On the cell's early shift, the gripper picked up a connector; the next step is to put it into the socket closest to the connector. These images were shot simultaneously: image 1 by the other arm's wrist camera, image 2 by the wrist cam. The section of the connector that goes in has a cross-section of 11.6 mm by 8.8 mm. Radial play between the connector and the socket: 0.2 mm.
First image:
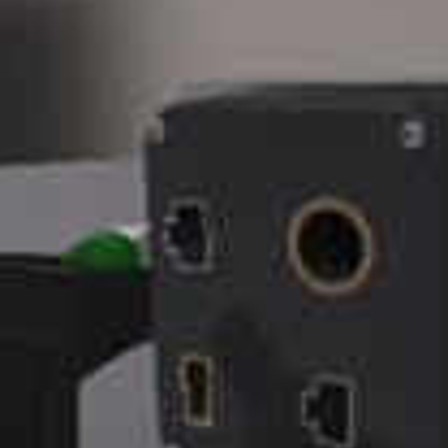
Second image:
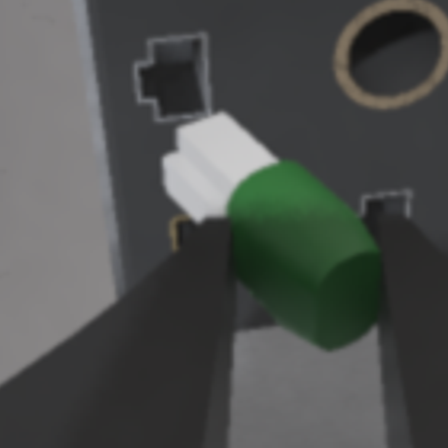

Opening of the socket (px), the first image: (191, 236)
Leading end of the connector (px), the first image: (134, 258)
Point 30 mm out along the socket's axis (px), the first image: (95, 266)
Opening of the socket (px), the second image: (180, 78)
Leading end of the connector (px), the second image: (202, 158)
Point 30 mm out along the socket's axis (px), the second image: (210, 206)
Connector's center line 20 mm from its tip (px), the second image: (288, 242)
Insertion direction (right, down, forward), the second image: [-0.18, -0.65, 0.74]
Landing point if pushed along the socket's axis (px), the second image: (183, 81)
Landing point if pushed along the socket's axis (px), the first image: (193, 239)
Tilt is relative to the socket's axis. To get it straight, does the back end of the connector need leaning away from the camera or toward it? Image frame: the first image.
Away from the camera
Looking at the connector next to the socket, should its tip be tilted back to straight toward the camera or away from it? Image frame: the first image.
Its tip should be tilted back toward the camera.
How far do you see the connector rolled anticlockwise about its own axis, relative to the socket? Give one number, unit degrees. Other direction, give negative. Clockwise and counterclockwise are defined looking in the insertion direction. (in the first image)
0
